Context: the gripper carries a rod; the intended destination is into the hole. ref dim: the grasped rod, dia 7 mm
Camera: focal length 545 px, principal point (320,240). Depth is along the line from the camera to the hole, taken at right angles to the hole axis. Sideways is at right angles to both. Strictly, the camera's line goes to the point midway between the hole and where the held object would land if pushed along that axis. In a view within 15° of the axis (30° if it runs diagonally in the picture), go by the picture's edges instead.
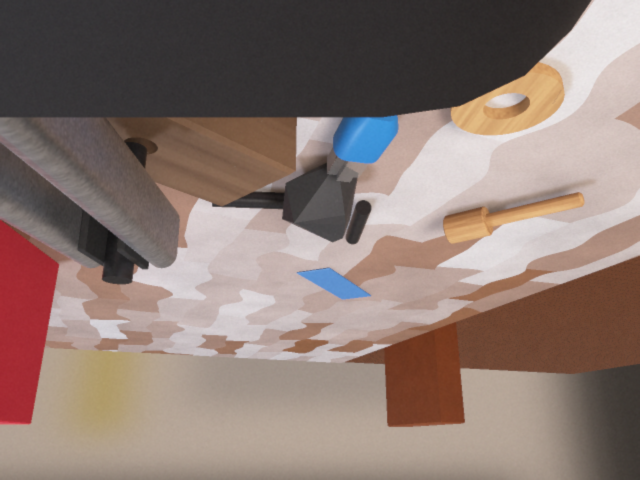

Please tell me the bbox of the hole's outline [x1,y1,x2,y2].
[123, 137, 157, 154]

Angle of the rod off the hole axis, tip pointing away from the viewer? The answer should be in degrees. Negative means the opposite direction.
0

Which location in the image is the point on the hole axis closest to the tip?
(139,158)

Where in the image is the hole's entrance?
(140,146)

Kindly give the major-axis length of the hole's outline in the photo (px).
35

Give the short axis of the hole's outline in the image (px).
16

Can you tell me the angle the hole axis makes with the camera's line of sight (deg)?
61

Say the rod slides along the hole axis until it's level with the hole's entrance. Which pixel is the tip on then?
(135,136)

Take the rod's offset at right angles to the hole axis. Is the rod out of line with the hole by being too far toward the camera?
Yes

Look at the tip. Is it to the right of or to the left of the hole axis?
left

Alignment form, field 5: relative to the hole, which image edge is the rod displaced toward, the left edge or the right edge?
Left edge

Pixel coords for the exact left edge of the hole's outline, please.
(123,143)

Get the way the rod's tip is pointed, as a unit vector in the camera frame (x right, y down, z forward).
[-0.01, -0.94, 0.35]

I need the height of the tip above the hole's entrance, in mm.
3.8

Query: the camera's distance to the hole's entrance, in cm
15.9 cm
